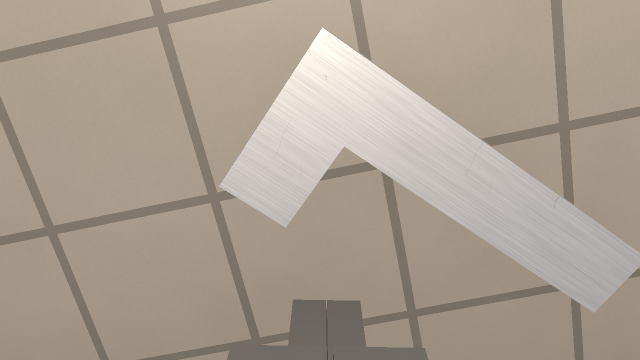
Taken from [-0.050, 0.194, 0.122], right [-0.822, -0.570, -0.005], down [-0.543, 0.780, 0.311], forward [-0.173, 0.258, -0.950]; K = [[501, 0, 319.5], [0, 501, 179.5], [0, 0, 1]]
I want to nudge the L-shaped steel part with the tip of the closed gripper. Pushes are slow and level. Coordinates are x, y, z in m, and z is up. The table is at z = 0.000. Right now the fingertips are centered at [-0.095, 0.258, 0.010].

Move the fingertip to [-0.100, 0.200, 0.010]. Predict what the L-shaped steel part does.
It slides, and turns counterclockwise by about 30° (seen from above).
